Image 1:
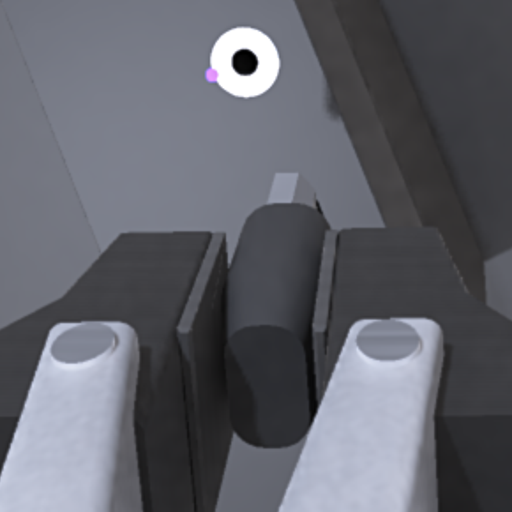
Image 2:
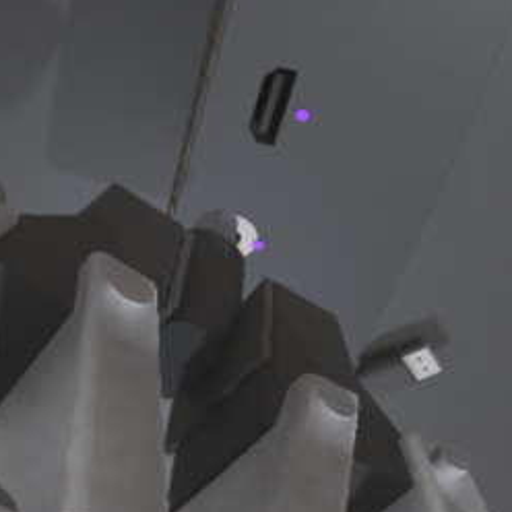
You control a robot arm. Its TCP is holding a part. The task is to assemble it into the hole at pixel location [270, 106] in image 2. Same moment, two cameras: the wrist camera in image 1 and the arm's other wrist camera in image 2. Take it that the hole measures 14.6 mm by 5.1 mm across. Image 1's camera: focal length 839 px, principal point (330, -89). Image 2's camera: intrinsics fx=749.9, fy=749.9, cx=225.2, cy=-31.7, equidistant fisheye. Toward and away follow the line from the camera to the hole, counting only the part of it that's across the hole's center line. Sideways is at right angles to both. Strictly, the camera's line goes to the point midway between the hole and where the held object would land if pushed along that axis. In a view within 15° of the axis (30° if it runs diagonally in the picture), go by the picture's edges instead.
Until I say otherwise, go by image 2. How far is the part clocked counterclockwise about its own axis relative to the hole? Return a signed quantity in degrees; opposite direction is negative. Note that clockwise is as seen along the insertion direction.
-20

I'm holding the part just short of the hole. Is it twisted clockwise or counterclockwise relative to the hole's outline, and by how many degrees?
Clockwise, 20 degrees.

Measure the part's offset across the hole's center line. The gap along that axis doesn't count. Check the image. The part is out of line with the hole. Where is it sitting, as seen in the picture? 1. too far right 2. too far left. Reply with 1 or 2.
2

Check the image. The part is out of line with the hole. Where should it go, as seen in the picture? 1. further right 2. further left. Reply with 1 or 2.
1

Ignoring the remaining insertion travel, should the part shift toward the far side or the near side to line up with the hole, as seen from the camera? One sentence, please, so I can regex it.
It should shift toward the near side.

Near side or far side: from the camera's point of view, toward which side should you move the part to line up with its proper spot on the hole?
Near side

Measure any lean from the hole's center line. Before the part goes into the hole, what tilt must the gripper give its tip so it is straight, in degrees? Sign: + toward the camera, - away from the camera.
+8°
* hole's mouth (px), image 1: (315, 237)
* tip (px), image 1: (299, 227)
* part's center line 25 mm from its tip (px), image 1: (269, 376)
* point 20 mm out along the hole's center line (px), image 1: (288, 304)
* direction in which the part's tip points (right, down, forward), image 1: [0.07, -0.16, 0.99]
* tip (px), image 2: (196, 244)
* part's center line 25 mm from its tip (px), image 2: (173, 354)
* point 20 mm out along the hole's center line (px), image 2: (268, 172)
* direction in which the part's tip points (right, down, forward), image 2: [0.07, -0.16, 0.99]
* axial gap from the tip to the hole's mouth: 26.2 mm
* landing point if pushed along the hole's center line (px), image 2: (212, 149)
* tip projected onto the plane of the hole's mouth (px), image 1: (332, 154)

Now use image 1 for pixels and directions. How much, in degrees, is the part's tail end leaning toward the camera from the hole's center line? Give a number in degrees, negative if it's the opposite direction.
-4
